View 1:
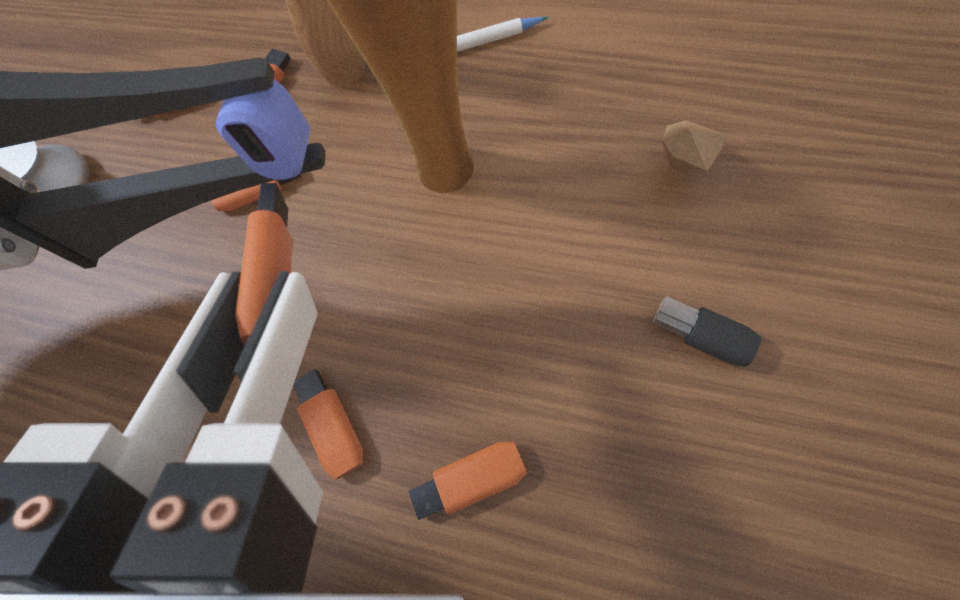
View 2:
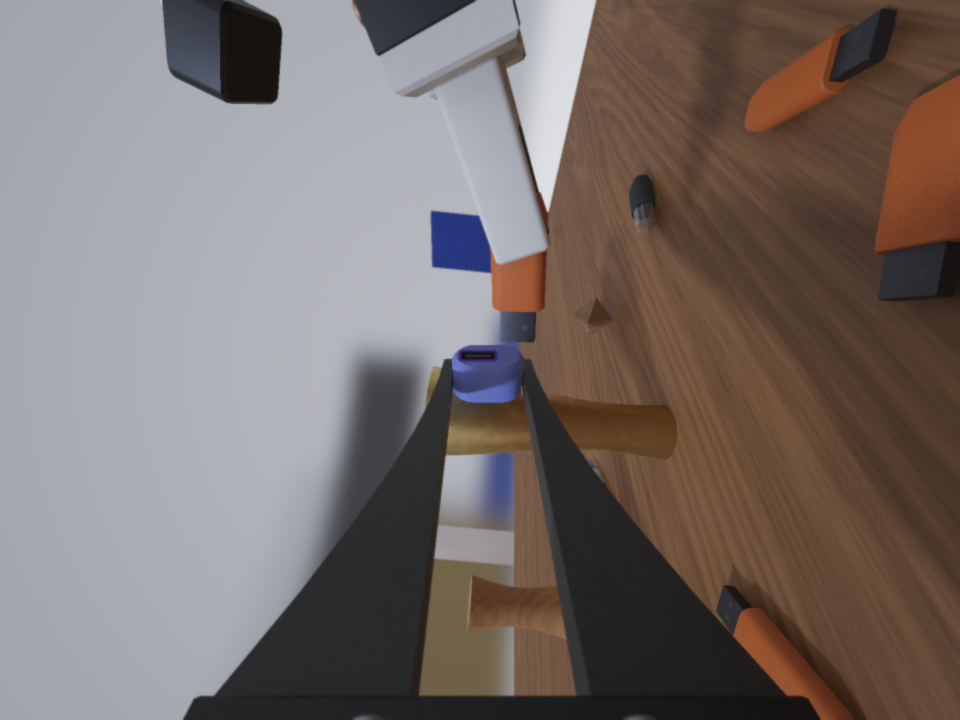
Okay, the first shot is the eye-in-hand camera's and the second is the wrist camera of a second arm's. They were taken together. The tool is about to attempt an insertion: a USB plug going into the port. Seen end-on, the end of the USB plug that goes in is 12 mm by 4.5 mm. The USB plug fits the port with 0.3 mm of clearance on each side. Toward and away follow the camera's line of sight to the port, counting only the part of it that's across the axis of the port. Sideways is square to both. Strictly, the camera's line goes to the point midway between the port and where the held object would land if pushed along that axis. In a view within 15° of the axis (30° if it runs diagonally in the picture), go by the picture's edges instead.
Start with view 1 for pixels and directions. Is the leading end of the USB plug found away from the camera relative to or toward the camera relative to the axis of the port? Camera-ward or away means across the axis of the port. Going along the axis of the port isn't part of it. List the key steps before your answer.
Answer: View 1: tip at (275, 196), port at (251, 143)
View 2: tip at (518, 339), port at (478, 355)
Let g be the gap along the axis, d the offset away from view 1's camera, and s the offset to the right in view 1
s ≈ 9.4 mm
In view 1 it looks 11.9 mm out along the axis: 0.8 g + 0.6 d - 0.02 s = 11.9
In view 2 it looks 5.7 mm out along the axis: 0.81 g - 0.38 d + 0.45 s = 5.7
Solving: g = 6.9 mm, d = 10.9 mm
So: Away

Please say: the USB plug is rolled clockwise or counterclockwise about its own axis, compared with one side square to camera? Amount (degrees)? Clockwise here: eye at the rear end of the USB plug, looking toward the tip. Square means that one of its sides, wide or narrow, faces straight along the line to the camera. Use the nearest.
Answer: Counterclockwise, 21°

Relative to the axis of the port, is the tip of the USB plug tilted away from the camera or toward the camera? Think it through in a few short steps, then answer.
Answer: If it were straight, the USB plug would be seen about 58° from end-on
It's seen about 50° from end-on
Its rear end leans 58 - 50 = 8° toward the camera, so its tip points away from the camera
So: Away

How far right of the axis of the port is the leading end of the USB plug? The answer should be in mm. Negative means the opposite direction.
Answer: 9.4

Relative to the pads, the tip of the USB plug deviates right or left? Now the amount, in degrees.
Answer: Left, 7°

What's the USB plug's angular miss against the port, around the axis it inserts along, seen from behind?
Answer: 13 degrees clockwise

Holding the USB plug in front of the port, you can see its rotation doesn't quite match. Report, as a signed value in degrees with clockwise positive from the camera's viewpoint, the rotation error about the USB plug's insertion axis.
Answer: +13 degrees

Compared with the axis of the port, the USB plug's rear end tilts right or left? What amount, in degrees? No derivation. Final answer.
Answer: Right, 6°

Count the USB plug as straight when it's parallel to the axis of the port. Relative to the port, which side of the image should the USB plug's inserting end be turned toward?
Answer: Right

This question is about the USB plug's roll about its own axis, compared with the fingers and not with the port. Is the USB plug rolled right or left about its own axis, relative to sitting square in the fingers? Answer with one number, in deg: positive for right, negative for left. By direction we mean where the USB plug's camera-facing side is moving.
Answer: 5
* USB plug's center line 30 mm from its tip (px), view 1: (266, 283)
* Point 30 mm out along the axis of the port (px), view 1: (223, 237)
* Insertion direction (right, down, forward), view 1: [0.04, -0.92, 0.39]
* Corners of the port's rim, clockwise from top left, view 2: (461, 351), (495, 351), (495, 359), (461, 359)
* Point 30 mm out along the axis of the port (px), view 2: (478, 280)
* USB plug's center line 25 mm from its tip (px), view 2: (518, 270)
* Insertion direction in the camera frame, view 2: [0.00, 0.80, 0.60]
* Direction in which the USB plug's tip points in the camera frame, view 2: [0.04, 0.89, 0.45]
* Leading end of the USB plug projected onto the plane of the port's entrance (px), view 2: (516, 355)
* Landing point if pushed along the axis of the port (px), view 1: (279, 177)
